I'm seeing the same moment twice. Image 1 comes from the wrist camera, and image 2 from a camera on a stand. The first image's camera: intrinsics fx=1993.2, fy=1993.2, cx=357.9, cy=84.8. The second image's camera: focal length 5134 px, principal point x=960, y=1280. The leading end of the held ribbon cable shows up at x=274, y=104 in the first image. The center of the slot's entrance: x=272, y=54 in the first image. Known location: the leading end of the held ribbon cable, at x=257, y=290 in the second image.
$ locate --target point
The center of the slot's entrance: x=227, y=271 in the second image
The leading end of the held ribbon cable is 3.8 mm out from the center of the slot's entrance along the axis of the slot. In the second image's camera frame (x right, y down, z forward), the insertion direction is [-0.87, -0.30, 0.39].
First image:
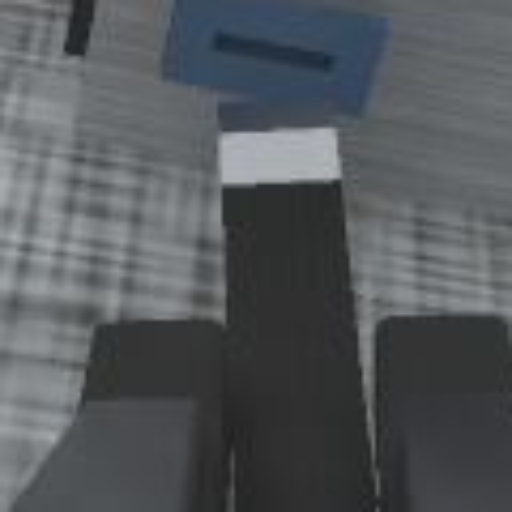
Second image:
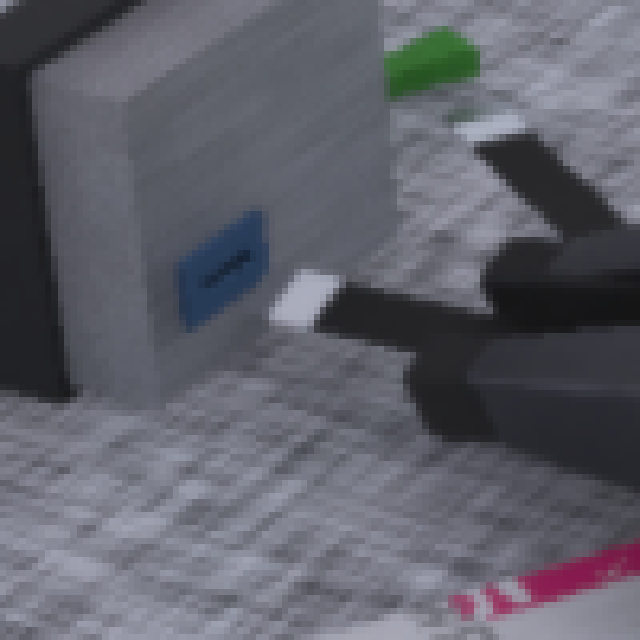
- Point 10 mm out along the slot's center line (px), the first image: x=267, y=130
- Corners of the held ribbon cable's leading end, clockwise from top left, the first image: x=217, y=102, x=331, y=96, x=331, y=107, x=218, y=113
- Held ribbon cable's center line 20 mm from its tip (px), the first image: x=288, y=277
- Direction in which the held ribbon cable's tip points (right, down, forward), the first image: [-0.08, -0.61, 0.79]
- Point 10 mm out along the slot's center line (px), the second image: x=292, y=289
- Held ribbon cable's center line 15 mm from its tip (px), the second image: x=362, y=313
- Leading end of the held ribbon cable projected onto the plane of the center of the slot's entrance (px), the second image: x=232, y=283
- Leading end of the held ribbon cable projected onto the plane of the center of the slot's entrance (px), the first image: x=276, y=76

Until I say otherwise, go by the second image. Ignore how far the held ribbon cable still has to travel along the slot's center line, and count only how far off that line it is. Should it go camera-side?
Yes.

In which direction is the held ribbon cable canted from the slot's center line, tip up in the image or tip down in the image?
Down

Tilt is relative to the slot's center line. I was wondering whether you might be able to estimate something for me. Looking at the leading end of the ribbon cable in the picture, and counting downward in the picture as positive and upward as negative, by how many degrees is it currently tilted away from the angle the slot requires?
+3°

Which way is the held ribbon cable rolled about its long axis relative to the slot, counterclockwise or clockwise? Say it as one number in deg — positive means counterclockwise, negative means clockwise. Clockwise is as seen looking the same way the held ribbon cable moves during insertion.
14

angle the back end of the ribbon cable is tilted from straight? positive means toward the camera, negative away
-5°

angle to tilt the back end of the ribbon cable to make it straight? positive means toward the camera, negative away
+5°
